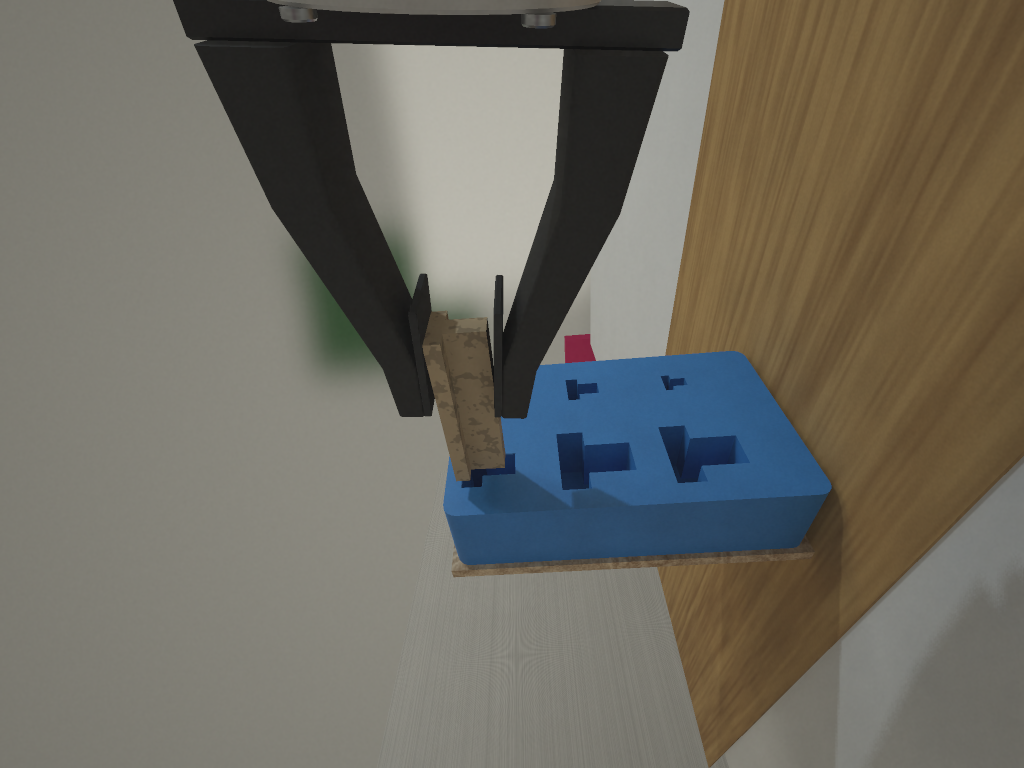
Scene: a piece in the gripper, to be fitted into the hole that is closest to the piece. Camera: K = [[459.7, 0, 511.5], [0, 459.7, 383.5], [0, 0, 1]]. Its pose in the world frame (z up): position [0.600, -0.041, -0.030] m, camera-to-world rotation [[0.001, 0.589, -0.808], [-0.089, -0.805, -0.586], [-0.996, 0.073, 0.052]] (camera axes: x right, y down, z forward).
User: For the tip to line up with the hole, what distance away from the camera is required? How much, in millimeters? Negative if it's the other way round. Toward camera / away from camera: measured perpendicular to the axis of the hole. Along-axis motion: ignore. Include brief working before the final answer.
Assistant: Tip at (481, 461), hole at (489, 464)
Gap along the axis ≈ 6.3 mm
Pushed straight in, it lands at (483, 472)
Its miss has a component of 6.0 px towards the camera
Scale that way ≈ 2.04 px/mm
Offset = 6.0 / 2.04 = 2.9 mm
So: 2.9
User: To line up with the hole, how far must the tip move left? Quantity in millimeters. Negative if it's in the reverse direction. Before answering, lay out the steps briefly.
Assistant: Tip at (481, 461), hole at (489, 464)
Gap along the axis ≈ 6.3 mm
Pushed straight in, it lands at (483, 472)
Its miss has a component of 6.7 px left
Scale that way ≈ 2.66 px/mm
Offset = 6.7 / 2.66 = 2.5 mm
So: -2.5
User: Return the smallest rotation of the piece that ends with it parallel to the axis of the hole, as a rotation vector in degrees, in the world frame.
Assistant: [1, 0, 1]
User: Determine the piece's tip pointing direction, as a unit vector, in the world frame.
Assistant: [-0.08, -1.00, 0.01]
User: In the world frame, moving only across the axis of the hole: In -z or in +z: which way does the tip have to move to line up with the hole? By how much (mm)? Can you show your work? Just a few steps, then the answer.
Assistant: Move right ≈ 2.5 mm, along [-0.18, 0.01, -0.98]
Move away from the camera ≈ 3.0 mm, along [-0.98, 0.06, 0.18]
z: 2.5 × -0.98 + 3.0 × 0.18 = -1.9 mm
So: -z, 1.9 mm
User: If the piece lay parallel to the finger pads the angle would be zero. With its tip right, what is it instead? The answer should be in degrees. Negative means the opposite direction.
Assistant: 6
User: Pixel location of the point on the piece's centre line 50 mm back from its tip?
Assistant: (461, 351)
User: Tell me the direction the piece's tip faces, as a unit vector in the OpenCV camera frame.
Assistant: [0.08, 0.76, 0.65]
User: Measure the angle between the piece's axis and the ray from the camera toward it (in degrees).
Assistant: 41 degrees
